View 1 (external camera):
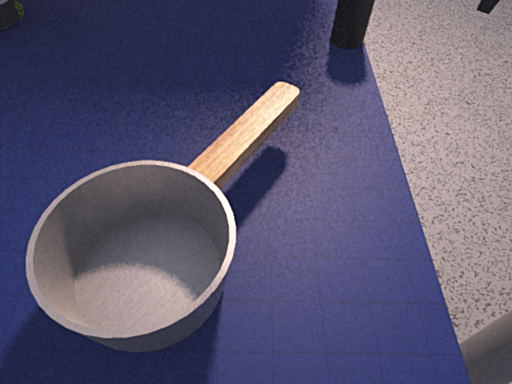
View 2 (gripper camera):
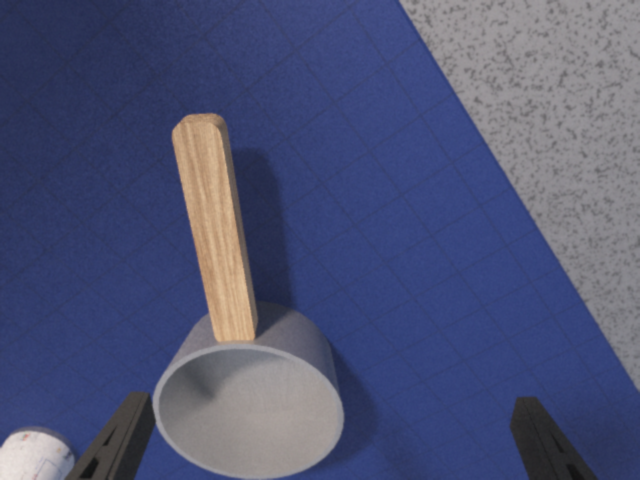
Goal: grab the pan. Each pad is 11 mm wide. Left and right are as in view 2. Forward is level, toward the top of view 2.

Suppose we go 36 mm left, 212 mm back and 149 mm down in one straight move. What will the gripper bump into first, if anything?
The pan
